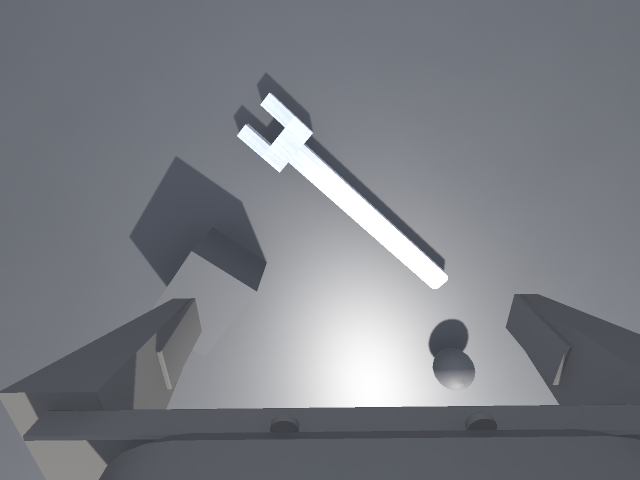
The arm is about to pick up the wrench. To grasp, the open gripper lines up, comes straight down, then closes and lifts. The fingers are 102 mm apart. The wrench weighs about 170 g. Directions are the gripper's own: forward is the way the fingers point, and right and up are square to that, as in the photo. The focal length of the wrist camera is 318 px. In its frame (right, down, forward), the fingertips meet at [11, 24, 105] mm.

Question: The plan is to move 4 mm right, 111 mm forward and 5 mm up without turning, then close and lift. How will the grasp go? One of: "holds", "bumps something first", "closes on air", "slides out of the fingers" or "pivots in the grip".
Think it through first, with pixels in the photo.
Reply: Open fingertips: [265, 203] and [423, 201]
Their height above the table: 5 mm
Way in: clear.
The fingers overlap it by 3 mm from their tips.
Width at the pads: 34 mm
Once gripped, the pads press on it head-on.
Weight: about 170 g
Center of mass: [348, 199], 3 mm horizontally from the middle of where it's gripped
The pads can hold that.
Answer: holds

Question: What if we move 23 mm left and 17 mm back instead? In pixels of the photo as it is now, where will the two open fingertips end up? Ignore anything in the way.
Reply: [98, 351] and [460, 347]

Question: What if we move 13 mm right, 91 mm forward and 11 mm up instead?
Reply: [273, 203] and [450, 200]

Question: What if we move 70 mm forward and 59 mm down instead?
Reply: [255, 324] and [424, 322]
